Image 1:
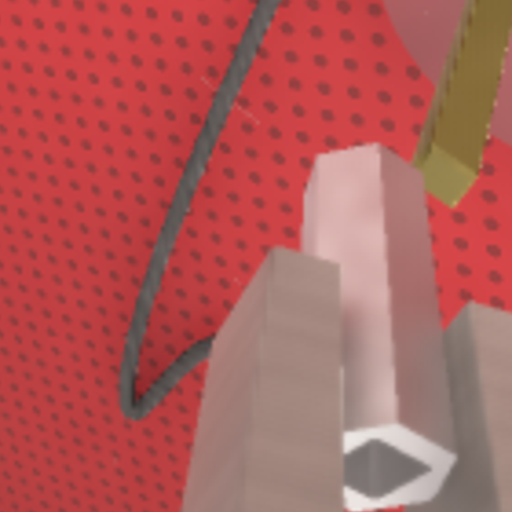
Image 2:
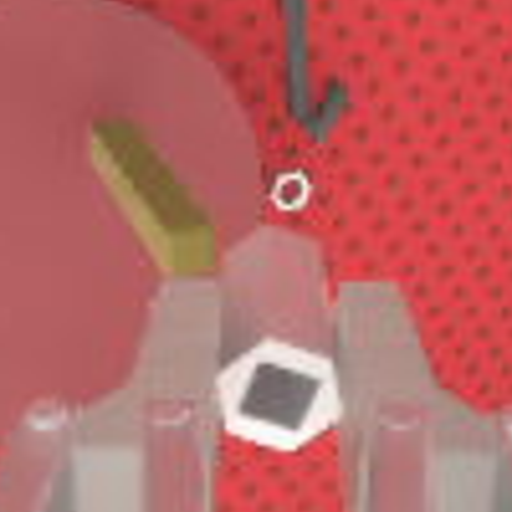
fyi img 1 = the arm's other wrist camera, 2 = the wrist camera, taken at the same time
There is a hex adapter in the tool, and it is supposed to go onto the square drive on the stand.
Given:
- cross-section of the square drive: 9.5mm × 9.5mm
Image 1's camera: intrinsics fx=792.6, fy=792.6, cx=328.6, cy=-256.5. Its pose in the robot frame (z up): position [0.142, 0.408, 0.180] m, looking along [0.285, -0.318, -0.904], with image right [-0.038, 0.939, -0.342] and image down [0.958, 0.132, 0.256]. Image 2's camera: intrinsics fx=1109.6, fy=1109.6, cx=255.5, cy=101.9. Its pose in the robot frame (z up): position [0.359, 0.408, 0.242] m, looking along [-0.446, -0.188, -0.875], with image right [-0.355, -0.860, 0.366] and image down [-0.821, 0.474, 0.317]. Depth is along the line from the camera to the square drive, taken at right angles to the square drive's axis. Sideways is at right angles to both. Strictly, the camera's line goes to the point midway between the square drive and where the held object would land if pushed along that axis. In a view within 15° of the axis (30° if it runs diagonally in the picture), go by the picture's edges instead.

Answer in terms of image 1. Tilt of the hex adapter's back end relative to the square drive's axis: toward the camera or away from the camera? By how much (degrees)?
away, 4°
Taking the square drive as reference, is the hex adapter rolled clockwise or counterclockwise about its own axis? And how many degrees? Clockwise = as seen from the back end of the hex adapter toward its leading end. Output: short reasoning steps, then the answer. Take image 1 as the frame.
Across its leading end, its midline runs from (325, 209) to (400, 156)
Matched to the square drive, that would run from (340, 216) to (385, 148)
So it's rolled about 20° clockwise
Final answer: clockwise, 20°
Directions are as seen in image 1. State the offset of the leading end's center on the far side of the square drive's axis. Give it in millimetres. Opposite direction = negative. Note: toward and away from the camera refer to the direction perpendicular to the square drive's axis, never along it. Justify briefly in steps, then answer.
Image 1: leading end at (362, 183), square drive at (440, 179)
Image 2: leading end at (275, 271), square drive at (192, 253)
Let g be the gap along the axis, d the offset away from image 1's camera, and s the offset to the right in image 1
s ≈ -11.6 mm
In image 1 it looks 5.0 mm out along the axis: 0.71 g + 0.71 d + 0.04 s = 5.0
In image 2 it looks 11.3 mm out along the axis: 0.54 g - 0.8 d - 0.27 s = 11.3
Solving: g = 10.7 mm, d = -3.0 mm
Final answer: -3.0
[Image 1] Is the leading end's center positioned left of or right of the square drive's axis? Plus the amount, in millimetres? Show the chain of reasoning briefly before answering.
Leading end at (362, 183), square drive at (440, 179)
Gap along the axis ≈ 10.6 mm
Pushed straight on, it lands at (381, 136)
Its miss has a component of 70.6 px left
Scale that way ≈ 6.1 px/mm
Offset = 70.6 / 6.1 = 11.6 mm
Final answer: left, 11.6 mm
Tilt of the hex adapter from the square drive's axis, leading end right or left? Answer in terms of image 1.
left
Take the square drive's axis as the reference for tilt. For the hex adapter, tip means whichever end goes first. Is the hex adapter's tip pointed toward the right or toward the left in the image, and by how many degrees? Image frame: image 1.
Toward the left, 21°
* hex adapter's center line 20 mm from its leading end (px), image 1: (368, 316)
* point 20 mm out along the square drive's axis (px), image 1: (411, 282)
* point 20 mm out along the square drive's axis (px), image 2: (230, 306)
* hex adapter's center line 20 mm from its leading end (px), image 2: (277, 333)
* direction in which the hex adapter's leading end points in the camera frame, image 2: [0.00, -0.35, 0.94]
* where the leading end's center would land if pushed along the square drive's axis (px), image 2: (253, 245)
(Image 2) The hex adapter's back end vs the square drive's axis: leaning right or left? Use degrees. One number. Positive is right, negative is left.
-18
